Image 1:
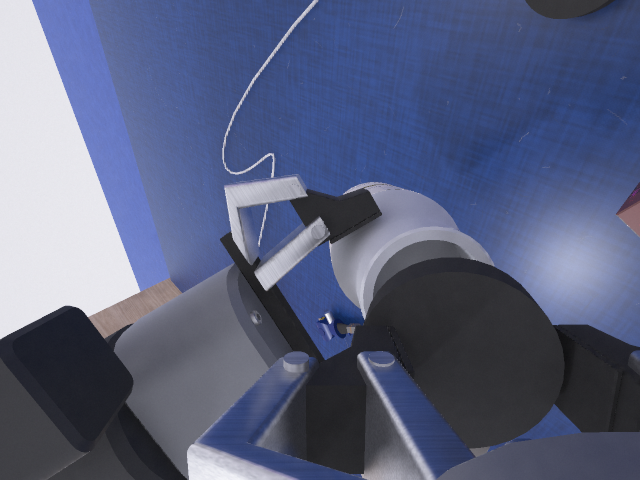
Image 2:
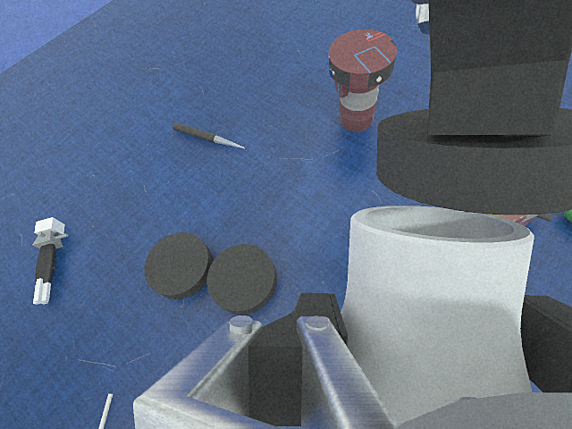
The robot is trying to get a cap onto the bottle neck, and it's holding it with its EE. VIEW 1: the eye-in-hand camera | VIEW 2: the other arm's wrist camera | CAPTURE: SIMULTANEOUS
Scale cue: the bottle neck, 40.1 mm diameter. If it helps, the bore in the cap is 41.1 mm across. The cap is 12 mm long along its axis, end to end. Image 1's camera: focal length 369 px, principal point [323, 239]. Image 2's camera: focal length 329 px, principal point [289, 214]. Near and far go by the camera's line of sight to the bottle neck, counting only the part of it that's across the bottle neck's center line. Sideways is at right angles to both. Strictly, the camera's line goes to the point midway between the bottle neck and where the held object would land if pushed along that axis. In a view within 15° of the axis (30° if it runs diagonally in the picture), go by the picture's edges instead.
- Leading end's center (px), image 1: [449, 339]
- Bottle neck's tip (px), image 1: [430, 296]
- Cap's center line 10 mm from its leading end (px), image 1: [453, 360]
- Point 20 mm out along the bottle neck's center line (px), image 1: [455, 326]
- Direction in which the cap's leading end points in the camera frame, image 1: [0.24, -0.23, 0.94]
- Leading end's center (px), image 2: [475, 173]
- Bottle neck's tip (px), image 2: [433, 219]
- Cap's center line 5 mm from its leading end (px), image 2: [479, 152]
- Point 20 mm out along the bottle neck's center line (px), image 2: [442, 136]
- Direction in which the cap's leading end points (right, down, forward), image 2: [0.09, 0.90, 0.43]
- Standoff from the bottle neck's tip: 11.6 mm
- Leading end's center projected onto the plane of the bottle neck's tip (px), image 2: [469, 222]
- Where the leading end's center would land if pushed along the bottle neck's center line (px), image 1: [436, 321]

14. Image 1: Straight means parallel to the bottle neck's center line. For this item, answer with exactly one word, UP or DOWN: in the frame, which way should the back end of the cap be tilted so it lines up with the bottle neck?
UP

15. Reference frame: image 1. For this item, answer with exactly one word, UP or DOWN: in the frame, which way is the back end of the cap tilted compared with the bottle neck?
DOWN

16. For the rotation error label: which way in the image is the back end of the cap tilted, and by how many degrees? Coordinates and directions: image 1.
Left, 14°

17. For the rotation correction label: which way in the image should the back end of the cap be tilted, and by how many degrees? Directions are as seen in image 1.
Right, 14°

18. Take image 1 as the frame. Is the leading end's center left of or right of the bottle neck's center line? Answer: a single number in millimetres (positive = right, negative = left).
+2.1

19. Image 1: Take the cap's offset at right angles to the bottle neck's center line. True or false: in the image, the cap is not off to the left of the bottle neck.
True

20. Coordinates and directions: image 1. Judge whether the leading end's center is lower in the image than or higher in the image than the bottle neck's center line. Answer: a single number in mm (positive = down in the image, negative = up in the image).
+7.6
